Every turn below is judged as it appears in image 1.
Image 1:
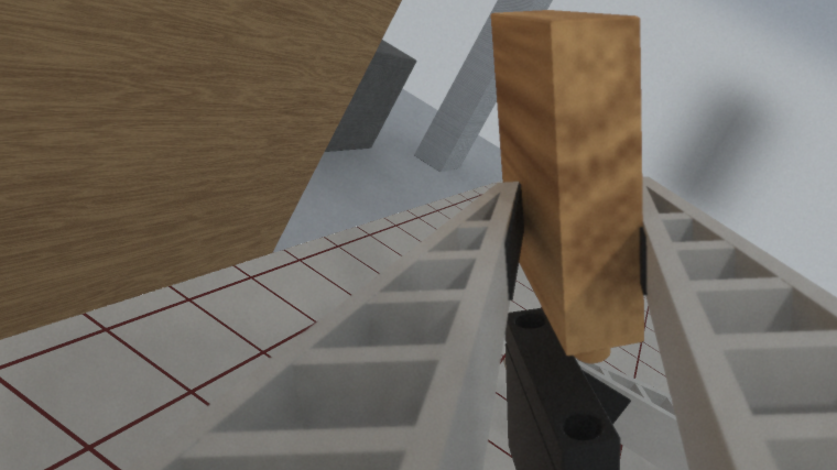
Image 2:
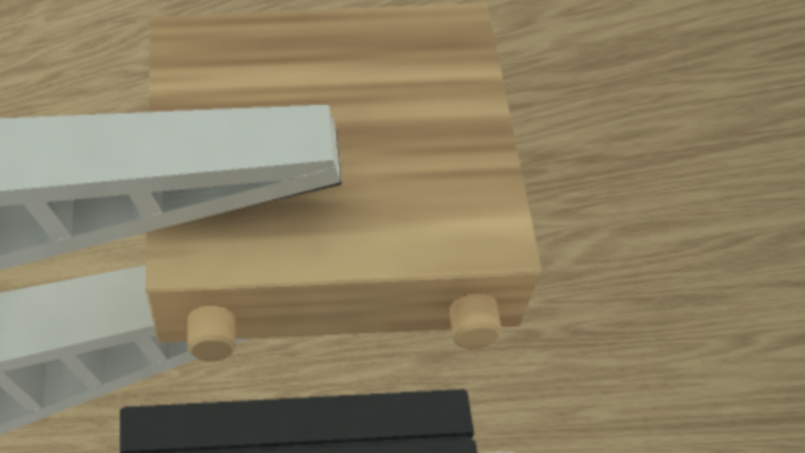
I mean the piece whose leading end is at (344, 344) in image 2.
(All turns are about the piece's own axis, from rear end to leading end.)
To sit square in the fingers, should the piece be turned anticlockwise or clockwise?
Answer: Clockwise
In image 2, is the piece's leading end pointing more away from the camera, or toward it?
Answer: Toward
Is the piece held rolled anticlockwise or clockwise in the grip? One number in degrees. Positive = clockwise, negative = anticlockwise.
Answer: -15
